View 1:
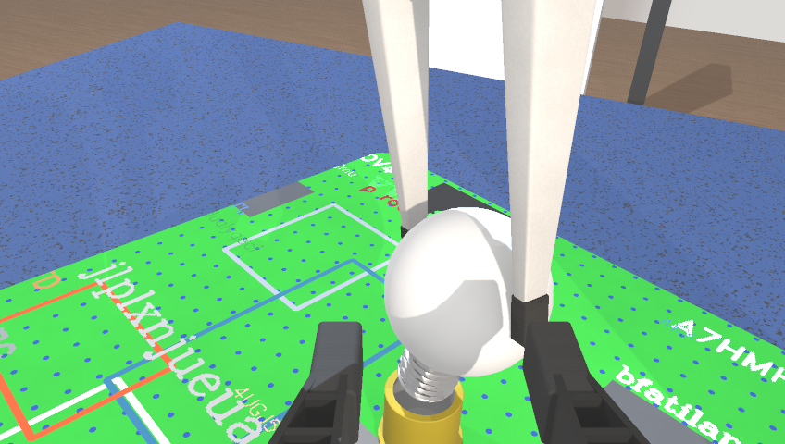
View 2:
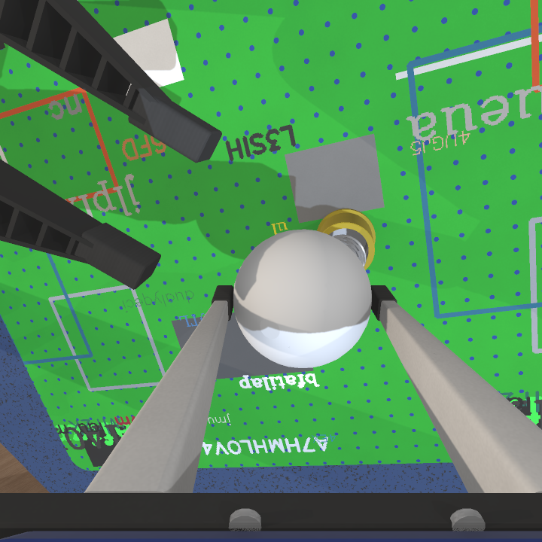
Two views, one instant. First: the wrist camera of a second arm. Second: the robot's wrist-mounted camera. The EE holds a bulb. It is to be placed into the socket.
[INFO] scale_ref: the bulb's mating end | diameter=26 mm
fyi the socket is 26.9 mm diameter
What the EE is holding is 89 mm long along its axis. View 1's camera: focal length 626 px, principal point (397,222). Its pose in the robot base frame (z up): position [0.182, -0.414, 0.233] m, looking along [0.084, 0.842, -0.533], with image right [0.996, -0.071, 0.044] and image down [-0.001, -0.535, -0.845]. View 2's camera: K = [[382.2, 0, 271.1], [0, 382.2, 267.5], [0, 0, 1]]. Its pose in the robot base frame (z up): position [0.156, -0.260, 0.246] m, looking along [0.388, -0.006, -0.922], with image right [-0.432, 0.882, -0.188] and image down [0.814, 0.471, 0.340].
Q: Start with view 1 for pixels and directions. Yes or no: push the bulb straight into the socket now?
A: No. Tilt the bulb's tail end 11 degrees left and 13 degrees to the far side, pivoting on its leading end. Then push it straight in.
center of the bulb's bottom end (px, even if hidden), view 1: (426,375)
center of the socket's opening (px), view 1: (424,390)
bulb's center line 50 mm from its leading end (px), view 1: (459,307)
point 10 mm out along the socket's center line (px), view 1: (425,373)
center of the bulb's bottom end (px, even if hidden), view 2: (344,255)
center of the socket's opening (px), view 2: (344,250)
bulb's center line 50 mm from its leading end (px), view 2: (310,289)
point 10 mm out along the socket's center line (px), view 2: (344,256)
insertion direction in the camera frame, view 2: [0.19, -0.34, 0.92]
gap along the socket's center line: 8.6 mm
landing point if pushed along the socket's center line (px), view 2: (344,251)
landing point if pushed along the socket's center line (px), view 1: (424,390)
